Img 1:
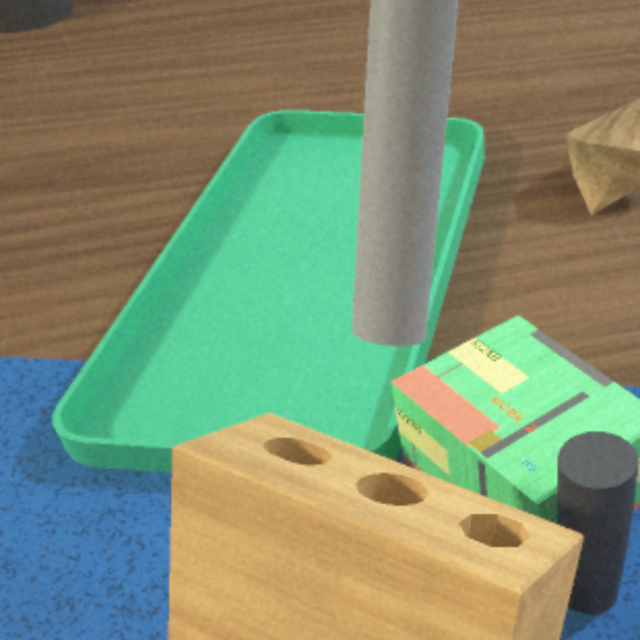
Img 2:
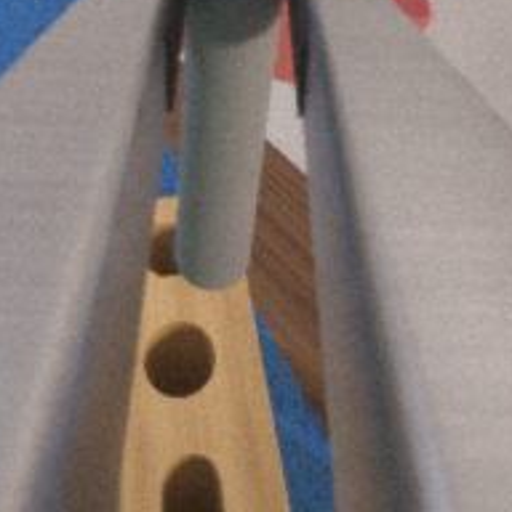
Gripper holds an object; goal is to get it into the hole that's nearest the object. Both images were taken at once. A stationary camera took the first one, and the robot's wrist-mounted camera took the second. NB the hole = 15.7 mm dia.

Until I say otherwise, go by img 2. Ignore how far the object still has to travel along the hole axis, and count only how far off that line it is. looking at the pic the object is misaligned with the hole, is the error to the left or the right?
to the right
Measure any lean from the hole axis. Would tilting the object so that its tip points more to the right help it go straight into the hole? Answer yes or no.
yes
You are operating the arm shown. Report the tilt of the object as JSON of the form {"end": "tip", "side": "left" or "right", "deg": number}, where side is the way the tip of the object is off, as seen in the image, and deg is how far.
{"end": "tip", "side": "left", "deg": 3}
